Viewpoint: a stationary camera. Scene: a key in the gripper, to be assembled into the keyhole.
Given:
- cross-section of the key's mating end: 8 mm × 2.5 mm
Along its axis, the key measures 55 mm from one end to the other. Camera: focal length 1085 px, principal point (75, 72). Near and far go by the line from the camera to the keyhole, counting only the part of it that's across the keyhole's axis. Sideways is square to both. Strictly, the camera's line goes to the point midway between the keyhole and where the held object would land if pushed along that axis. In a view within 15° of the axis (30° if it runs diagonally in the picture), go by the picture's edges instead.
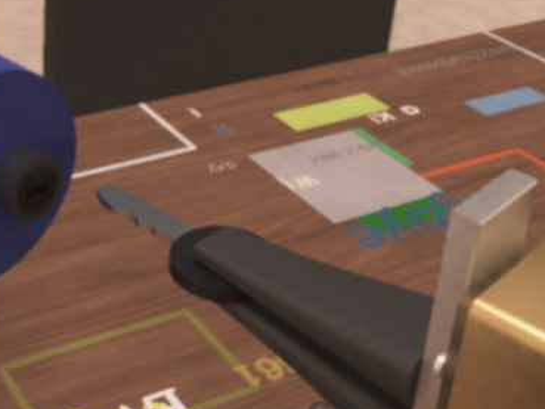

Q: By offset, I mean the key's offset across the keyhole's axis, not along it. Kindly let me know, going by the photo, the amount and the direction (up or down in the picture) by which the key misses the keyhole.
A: Up, 8 mm
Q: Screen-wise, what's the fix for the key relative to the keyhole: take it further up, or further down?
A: Take it further down on the screen.
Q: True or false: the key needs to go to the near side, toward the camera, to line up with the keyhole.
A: True
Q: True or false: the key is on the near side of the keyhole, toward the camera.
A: False
